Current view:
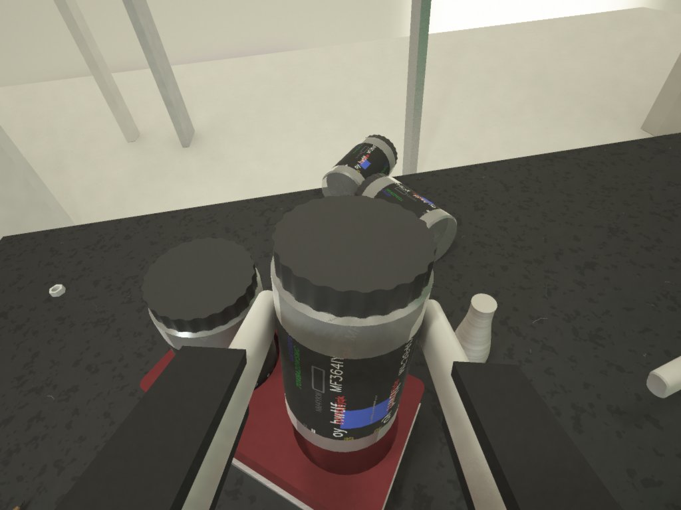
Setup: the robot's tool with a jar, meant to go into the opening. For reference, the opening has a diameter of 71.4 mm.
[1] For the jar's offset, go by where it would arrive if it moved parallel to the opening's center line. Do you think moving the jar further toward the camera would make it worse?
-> Yes

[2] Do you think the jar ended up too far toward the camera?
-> Yes

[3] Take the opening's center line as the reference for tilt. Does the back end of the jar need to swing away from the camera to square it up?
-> No

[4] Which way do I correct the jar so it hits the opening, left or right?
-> right

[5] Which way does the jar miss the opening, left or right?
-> left
